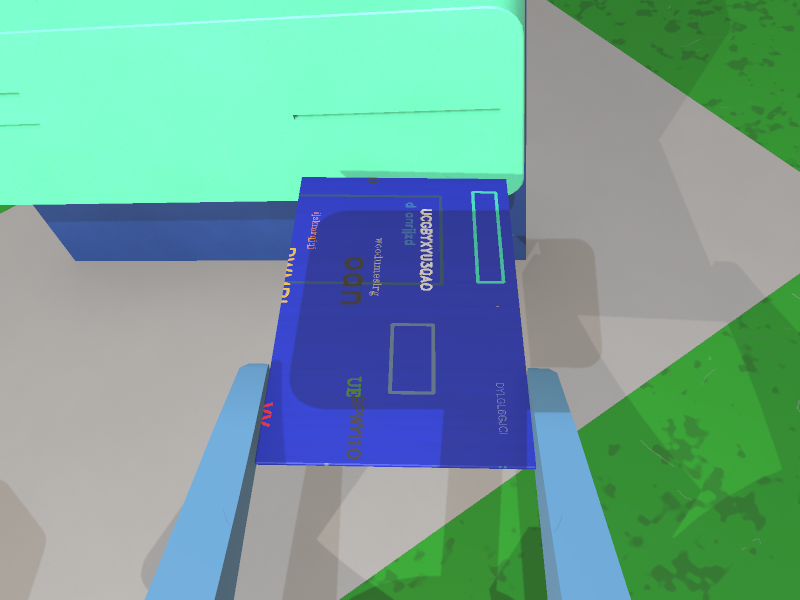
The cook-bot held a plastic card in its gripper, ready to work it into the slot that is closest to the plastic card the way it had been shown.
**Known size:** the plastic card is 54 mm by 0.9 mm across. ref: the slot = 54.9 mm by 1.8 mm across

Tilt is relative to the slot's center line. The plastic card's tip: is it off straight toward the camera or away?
Away, by 8°.
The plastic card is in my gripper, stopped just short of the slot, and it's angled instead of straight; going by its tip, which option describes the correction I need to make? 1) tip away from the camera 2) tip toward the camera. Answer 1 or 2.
2
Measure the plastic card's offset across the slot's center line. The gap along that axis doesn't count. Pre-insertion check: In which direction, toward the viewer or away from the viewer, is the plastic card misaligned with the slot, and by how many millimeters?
Away from the viewer, 11.0 mm
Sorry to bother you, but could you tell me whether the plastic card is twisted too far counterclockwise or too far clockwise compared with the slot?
Clockwise
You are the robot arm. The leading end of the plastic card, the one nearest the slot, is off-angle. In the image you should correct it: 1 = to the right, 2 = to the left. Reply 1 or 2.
1
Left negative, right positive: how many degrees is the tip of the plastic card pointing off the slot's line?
-3°
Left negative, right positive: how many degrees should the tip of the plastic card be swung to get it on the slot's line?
3°
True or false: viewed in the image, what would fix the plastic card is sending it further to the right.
False
